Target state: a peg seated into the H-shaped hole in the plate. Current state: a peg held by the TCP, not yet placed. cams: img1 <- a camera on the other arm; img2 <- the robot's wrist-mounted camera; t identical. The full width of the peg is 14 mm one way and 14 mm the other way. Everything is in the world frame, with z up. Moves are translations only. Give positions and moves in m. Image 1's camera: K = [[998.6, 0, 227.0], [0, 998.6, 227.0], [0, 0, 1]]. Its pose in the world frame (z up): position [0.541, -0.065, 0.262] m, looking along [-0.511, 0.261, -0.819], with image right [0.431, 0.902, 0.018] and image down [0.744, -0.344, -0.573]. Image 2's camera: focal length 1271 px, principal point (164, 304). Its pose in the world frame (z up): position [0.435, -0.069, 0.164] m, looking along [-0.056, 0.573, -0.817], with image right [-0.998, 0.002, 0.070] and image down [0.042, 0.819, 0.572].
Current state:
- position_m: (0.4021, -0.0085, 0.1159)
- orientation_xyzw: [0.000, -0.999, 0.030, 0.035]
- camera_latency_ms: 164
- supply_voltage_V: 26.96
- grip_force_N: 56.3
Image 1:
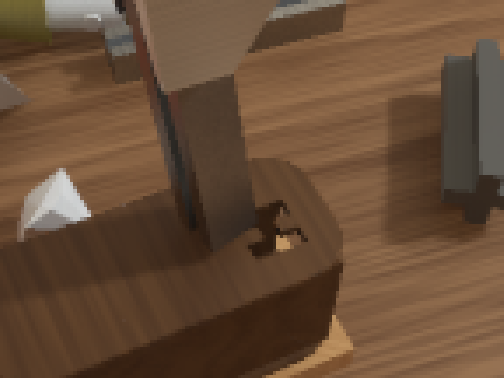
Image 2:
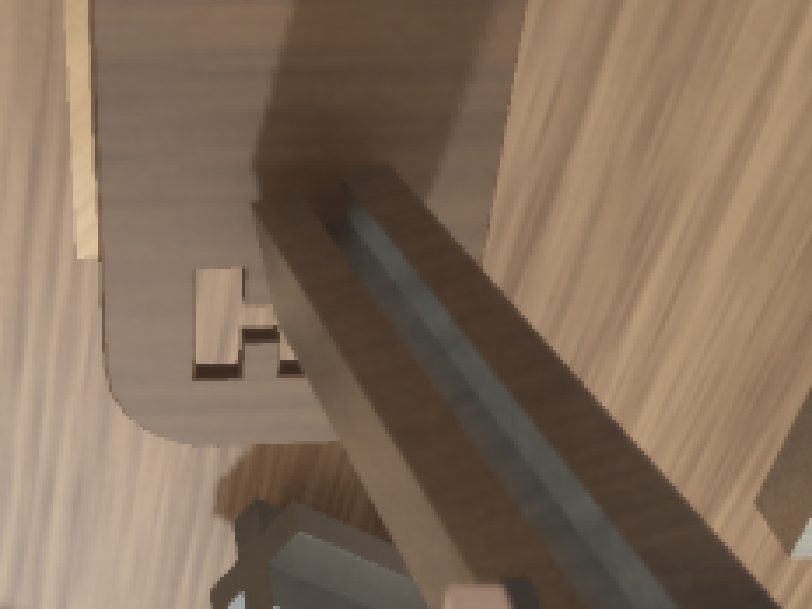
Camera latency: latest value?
164 ms
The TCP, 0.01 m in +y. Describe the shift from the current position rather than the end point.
(0.0000, 0.0100, 0.0000)
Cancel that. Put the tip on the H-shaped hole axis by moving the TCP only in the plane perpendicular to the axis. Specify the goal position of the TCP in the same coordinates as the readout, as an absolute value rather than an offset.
(0.4081, 0.0027, 0.1159)
